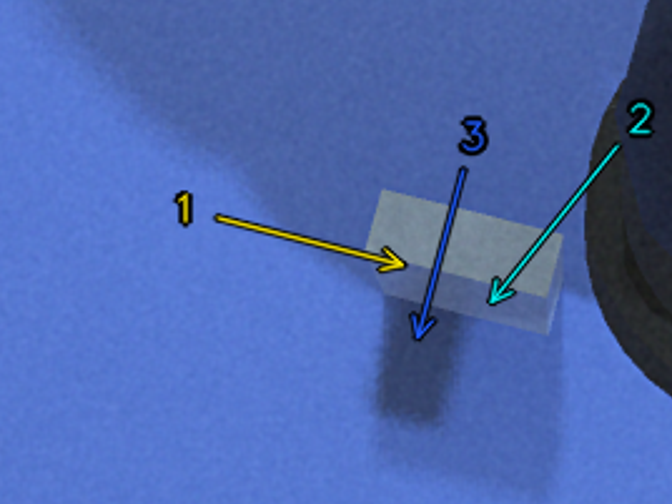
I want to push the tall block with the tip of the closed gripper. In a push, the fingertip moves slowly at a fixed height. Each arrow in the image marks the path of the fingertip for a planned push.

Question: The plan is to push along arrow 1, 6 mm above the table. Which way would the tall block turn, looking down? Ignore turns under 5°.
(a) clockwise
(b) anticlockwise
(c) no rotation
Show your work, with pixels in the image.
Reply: The push goes from (217, 217) to (402, 264).
In the image, it goes mostly right.
The center of mass is at (469, 265). Projected to the push's height, it's at (472, 282).
The push's line passes through the center of mass.
Pushing right, through the center of mass, slides it with almost no turn.
Answer: c
